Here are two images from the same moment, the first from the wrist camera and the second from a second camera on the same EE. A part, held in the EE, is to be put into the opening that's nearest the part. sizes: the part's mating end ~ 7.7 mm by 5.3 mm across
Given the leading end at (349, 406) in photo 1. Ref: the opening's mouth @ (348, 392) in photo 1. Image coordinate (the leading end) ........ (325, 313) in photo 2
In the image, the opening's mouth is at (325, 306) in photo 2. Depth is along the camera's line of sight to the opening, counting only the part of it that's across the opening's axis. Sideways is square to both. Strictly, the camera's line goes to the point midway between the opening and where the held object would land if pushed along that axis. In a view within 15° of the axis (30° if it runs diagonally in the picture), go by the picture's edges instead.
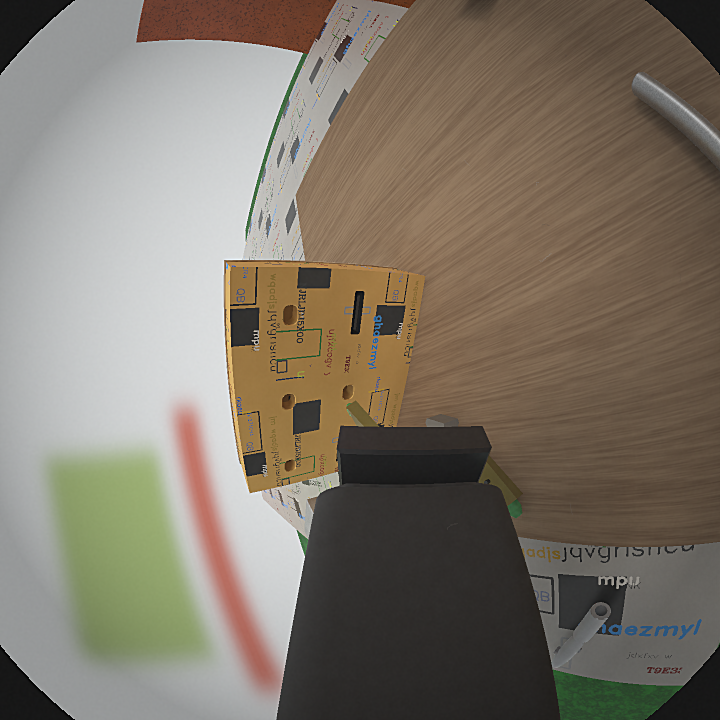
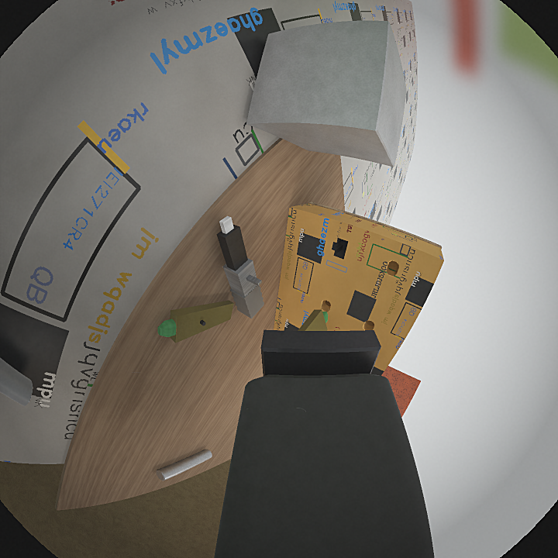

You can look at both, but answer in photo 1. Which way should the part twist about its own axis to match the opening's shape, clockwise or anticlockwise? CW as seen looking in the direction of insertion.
Clockwise
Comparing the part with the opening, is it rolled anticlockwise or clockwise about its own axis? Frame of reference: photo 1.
Anticlockwise
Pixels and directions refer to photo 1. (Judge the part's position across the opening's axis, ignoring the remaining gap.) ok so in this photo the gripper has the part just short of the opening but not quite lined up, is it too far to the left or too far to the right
too far to the left
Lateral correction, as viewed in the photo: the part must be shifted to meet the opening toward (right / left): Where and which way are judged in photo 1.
Right
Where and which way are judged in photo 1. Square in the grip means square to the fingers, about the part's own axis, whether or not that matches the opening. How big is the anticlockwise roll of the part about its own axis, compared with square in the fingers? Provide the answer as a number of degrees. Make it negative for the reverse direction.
22
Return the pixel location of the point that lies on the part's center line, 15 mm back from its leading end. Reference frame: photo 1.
(363, 422)
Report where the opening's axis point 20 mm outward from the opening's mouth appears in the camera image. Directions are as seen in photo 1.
(367, 411)
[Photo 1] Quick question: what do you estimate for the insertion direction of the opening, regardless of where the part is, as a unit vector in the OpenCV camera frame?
[-0.49, -0.39, 0.78]
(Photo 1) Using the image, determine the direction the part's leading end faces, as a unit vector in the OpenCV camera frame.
[-0.48, -0.37, 0.80]
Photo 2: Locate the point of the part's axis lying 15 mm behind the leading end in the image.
(315, 326)
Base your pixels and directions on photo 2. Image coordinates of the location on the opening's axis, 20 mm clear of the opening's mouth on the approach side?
(312, 320)
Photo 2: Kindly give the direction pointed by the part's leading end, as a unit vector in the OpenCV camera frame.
[0.56, -0.39, 0.73]
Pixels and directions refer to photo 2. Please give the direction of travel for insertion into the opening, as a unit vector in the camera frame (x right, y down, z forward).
[0.58, -0.36, 0.73]
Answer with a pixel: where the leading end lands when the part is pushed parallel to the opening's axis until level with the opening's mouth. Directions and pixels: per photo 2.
(332, 306)
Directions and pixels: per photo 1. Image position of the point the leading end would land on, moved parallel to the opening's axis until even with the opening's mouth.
(340, 396)
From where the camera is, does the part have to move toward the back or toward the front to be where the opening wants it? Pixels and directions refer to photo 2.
back
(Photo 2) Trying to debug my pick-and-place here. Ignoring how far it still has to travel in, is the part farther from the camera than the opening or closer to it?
Closer
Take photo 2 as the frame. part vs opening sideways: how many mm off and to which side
3.7 mm, right
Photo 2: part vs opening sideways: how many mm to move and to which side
3.7 mm, left
